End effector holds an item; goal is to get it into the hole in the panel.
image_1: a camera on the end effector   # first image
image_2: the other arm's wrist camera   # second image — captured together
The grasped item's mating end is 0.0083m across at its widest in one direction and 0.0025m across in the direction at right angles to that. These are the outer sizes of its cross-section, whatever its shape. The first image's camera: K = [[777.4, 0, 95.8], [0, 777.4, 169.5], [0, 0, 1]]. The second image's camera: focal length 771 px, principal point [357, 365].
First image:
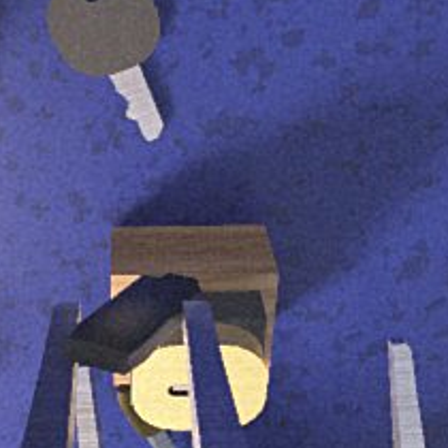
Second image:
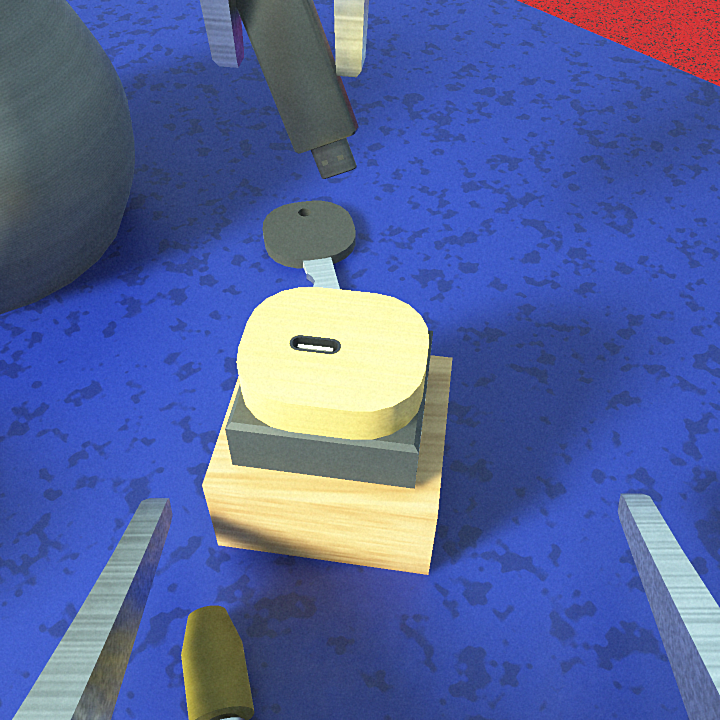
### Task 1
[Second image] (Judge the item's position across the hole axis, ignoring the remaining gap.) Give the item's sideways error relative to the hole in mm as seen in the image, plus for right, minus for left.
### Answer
+5.9 mm
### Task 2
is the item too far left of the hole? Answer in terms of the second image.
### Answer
no
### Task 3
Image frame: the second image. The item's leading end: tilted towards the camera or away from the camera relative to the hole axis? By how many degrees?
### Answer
Towards, 23.3°
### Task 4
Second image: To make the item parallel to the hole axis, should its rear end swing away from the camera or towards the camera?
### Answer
Towards
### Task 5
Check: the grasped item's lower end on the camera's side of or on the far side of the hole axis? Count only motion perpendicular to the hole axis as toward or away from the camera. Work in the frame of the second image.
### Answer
Far side
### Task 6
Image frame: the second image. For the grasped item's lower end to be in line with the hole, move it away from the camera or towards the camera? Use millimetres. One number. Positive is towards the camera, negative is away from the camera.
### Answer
42.4
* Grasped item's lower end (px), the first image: [181, 280]
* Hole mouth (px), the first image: [185, 390]
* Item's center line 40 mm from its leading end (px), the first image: [105, 347]
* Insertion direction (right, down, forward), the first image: [0.03, -0.50, 0.87]
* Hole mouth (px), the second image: [315, 344]
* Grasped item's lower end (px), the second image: [339, 173]
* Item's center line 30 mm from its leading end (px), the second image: [285, 31]
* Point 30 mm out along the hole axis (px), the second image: [308, 214]
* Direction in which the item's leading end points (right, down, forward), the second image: [0.35, 0.84, 0.41]
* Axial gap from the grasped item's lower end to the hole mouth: 8.4 mm
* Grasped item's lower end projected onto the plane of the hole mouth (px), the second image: [340, 205]
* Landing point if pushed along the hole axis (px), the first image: [179, 258]
